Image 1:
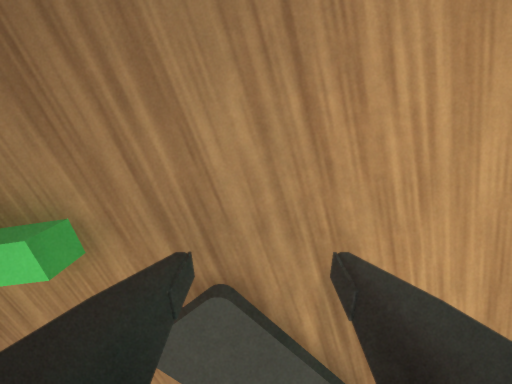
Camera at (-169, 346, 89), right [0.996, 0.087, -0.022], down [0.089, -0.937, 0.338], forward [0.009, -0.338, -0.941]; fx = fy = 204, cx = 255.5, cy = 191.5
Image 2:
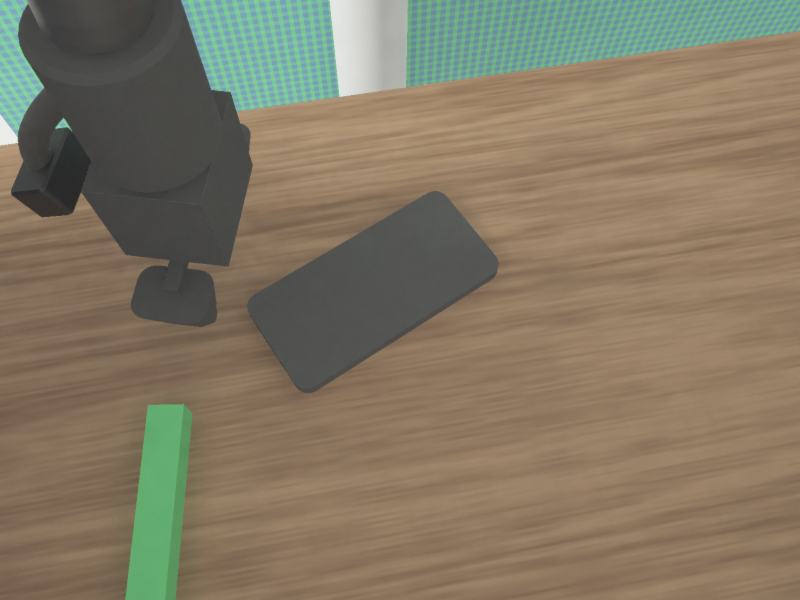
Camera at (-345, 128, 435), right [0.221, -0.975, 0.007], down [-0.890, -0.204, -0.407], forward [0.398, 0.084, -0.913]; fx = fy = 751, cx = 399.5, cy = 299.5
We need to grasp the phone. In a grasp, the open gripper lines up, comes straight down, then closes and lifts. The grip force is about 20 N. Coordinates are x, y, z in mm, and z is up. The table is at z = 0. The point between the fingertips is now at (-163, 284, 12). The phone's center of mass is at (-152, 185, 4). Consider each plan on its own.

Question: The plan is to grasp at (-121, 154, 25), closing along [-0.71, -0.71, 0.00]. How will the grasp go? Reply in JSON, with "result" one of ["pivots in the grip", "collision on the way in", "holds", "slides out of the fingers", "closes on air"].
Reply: {"result": "closes on air"}

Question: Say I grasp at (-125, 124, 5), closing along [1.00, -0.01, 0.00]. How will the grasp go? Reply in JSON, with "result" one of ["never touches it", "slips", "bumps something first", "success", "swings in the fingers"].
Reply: {"result": "slips"}

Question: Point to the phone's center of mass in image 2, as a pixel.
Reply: (374, 287)

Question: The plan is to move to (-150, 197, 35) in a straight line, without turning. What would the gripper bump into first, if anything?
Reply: Nothing

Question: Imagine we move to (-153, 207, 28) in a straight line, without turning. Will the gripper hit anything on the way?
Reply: No
